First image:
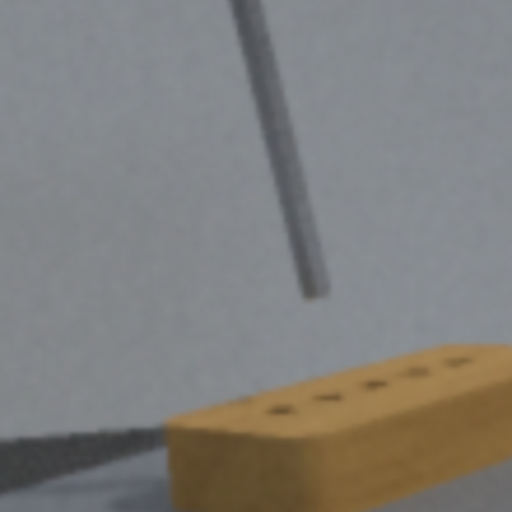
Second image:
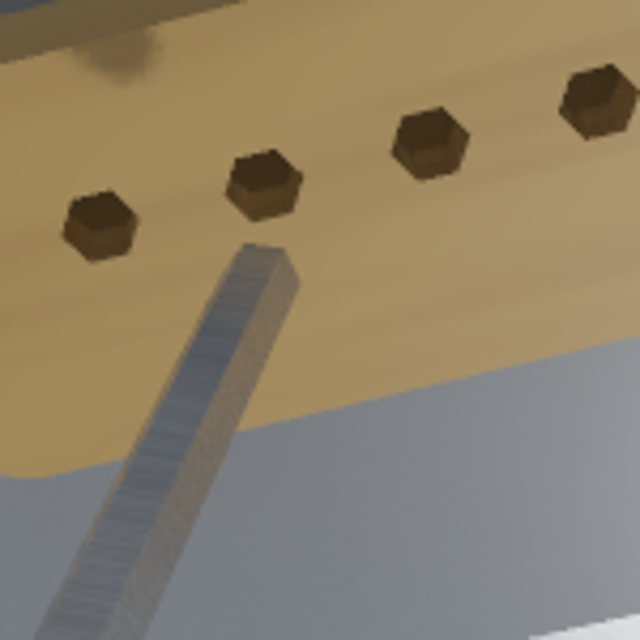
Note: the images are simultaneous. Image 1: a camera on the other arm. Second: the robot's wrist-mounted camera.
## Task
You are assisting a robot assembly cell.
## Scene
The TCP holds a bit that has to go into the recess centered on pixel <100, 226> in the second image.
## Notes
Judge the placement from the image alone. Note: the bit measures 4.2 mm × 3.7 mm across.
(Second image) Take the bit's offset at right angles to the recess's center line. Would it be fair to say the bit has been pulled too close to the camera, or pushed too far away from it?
pulled
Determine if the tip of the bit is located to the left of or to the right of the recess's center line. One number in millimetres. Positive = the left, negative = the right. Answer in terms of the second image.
-8.8
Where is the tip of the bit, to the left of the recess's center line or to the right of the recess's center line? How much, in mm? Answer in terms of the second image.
right, 8.8 mm
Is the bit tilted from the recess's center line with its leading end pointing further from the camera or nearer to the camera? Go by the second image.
nearer
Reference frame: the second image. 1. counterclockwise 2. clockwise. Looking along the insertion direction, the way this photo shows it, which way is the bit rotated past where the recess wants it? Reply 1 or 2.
2
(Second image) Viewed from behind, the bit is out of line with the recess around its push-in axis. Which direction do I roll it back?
Counterclockwise
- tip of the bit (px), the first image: [317, 294]
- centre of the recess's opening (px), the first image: [279, 411]
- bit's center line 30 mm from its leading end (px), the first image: [262, 69]
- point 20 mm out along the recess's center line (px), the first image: [268, 252]
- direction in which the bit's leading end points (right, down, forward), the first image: [0.24, 0.86, 0.45]
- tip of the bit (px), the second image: [262, 274]
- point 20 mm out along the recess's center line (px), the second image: [93, 369]
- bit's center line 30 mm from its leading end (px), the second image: [115, 582]
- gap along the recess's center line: 13.5 mm
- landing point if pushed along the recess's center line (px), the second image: [251, 186]
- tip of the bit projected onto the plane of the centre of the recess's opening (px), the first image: [323, 398]
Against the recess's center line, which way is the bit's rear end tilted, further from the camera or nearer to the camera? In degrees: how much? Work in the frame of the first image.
nearer, 11 degrees
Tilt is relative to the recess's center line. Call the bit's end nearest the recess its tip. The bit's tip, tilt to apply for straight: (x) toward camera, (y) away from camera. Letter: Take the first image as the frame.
x
